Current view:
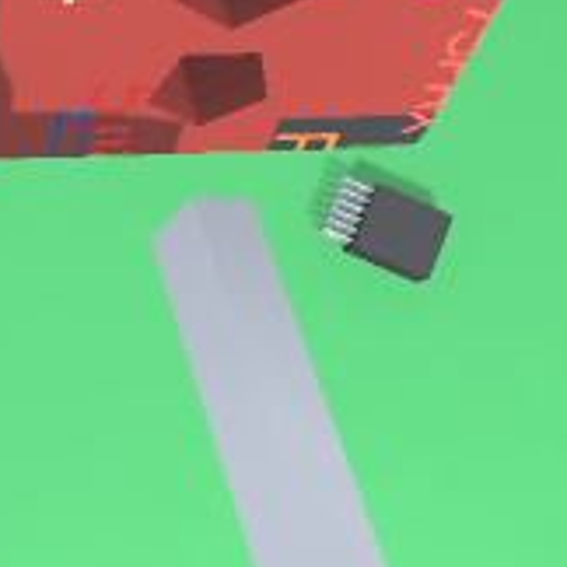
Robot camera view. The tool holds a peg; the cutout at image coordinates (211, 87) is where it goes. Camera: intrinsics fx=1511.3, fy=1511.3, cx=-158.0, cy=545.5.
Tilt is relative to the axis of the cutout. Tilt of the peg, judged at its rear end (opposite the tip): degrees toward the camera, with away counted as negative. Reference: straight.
7°

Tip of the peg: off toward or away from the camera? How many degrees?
Away, 7°

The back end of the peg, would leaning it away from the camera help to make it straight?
Yes

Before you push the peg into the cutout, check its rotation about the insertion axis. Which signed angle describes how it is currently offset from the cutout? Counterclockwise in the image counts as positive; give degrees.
-14°

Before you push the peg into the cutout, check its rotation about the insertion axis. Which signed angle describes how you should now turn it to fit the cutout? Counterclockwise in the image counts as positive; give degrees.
+14°

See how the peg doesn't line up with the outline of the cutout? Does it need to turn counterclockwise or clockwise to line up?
counterclockwise

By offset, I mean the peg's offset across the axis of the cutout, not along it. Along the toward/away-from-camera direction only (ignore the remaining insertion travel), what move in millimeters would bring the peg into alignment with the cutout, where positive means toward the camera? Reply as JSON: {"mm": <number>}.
{"mm": 7.4}

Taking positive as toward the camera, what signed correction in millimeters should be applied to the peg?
+7.4 mm

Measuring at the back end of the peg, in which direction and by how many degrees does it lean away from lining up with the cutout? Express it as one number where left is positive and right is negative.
-9°

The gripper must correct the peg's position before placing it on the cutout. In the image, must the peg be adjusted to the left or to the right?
To the right
